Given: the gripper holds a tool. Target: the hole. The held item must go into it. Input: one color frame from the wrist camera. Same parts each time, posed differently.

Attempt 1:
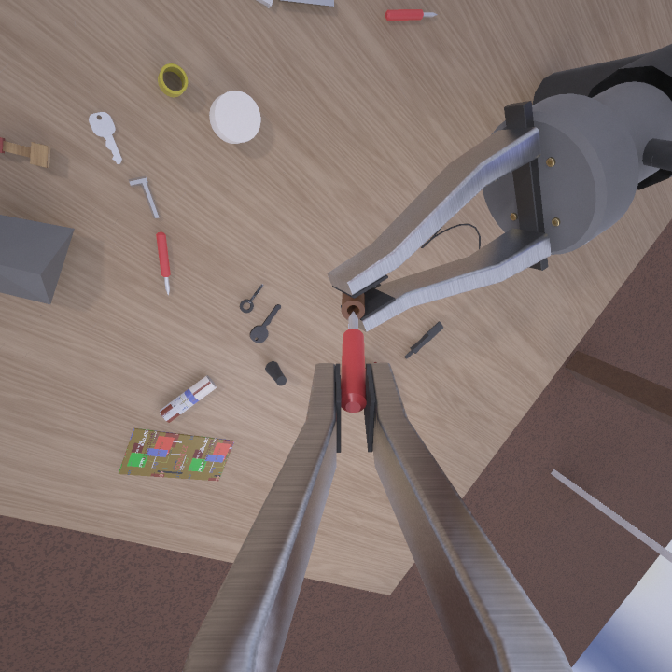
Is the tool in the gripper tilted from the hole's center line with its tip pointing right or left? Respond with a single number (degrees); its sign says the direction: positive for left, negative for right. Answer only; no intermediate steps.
0
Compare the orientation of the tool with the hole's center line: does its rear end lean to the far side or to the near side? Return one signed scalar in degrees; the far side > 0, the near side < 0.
0
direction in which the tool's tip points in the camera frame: [0.04, -0.55, 0.84]

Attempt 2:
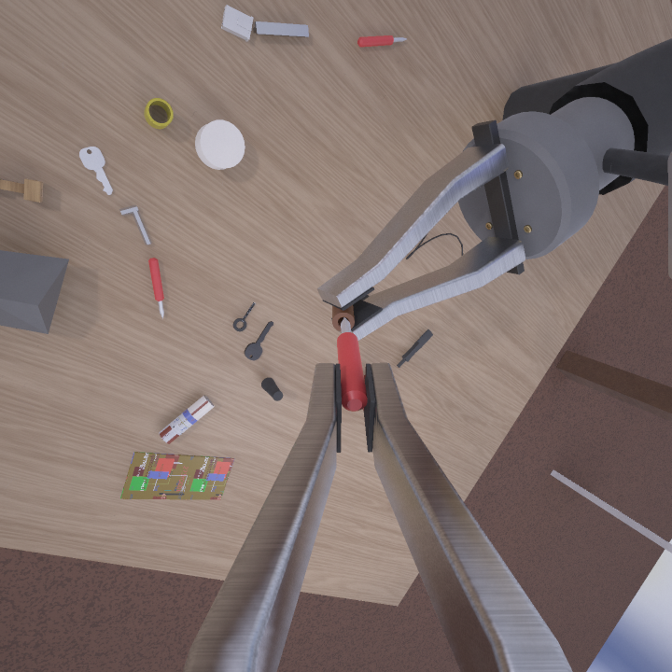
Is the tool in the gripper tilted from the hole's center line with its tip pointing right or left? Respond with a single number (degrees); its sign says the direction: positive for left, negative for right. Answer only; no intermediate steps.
2
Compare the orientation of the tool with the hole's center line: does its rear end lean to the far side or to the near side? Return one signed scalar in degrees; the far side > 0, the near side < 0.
-2
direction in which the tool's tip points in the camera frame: [-0.04, -0.49, 0.87]

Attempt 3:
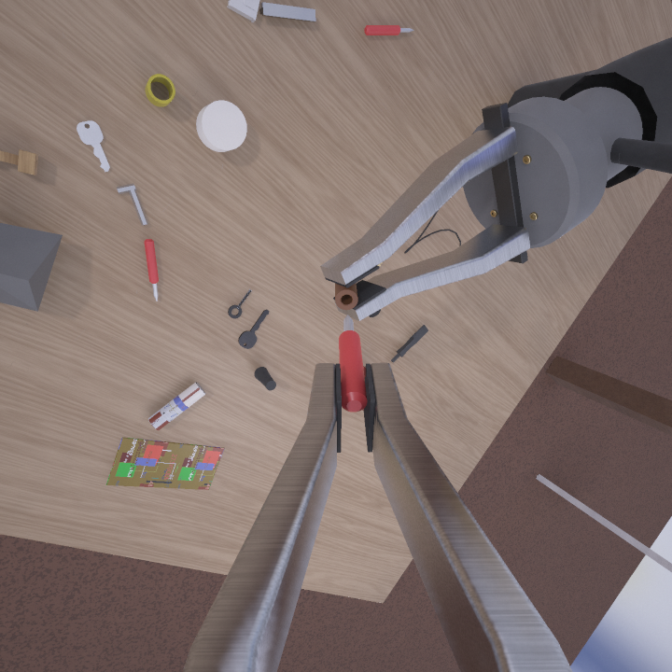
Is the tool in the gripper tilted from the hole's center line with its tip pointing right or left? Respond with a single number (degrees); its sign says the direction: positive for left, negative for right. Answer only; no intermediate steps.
0
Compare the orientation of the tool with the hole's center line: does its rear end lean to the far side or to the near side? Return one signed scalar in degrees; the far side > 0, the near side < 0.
0
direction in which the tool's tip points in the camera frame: [-0.01, -0.52, 0.85]

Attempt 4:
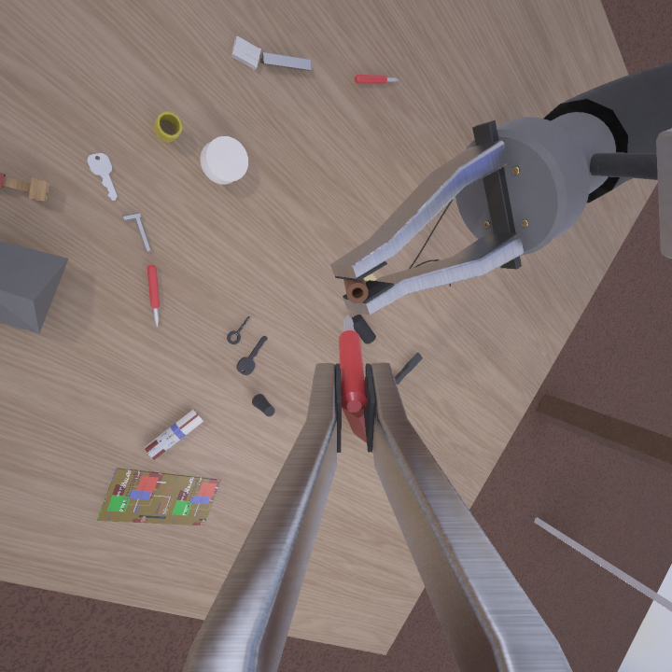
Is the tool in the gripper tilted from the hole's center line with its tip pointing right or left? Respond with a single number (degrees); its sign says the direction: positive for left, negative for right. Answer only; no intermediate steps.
-4
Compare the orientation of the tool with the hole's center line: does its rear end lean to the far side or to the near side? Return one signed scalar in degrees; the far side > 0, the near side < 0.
6
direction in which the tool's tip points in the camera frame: [-0.01, -0.52, 0.85]

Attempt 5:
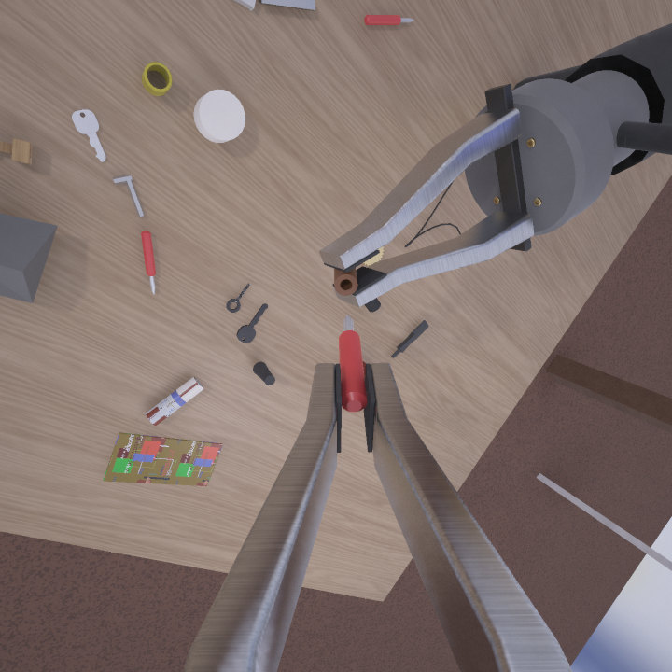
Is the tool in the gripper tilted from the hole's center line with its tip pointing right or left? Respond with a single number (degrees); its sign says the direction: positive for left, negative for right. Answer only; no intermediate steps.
0
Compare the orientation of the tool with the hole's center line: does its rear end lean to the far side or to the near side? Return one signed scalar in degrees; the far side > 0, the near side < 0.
0
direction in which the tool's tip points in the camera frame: [-0.01, -0.52, 0.85]

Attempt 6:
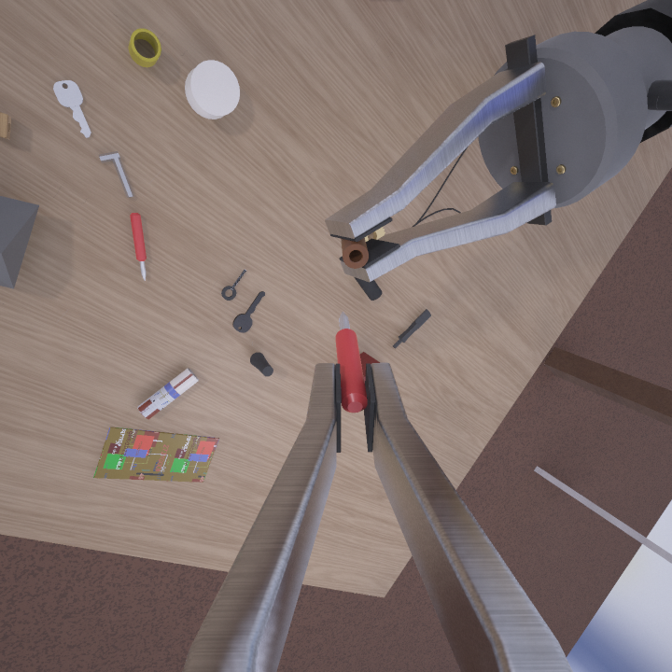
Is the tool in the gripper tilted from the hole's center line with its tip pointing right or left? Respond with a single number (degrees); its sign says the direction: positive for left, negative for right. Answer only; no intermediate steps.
1
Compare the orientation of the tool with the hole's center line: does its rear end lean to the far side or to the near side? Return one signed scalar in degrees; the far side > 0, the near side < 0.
1
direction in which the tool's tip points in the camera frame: [-0.05, -0.55, 0.83]

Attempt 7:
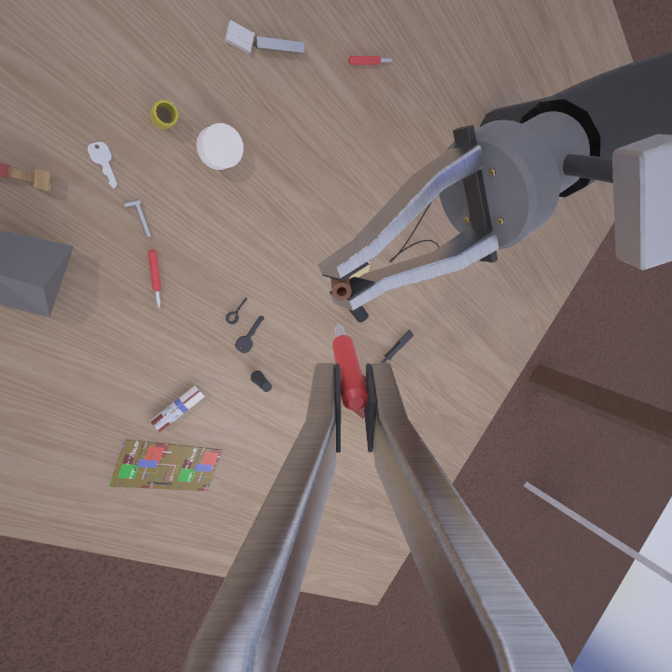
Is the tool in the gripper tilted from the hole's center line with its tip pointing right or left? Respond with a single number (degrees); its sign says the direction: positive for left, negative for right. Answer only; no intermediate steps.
3
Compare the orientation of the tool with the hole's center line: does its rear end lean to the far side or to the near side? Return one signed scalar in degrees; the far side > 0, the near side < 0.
-2
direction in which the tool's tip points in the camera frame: [-0.09, -0.44, 0.89]

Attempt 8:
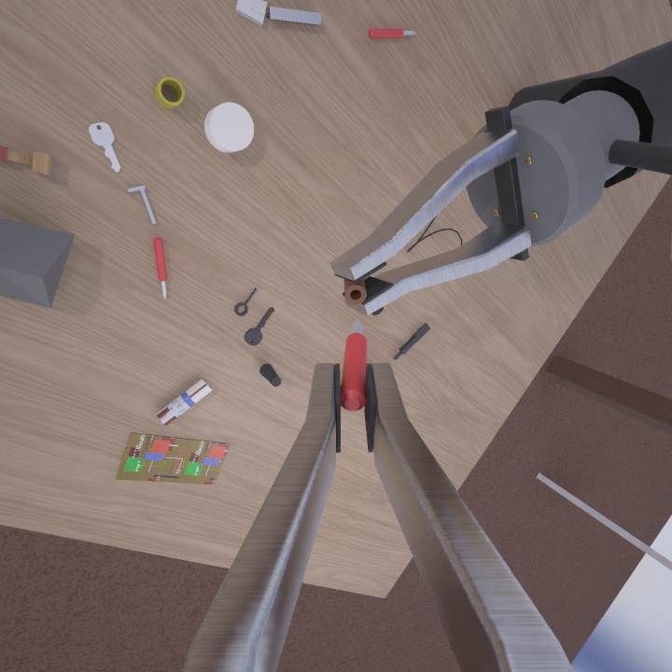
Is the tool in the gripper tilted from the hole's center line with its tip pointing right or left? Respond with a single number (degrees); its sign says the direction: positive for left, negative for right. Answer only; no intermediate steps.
-5
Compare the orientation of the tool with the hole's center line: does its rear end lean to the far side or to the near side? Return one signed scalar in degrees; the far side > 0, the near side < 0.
-3
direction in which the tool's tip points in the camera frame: [0.08, -0.48, 0.87]
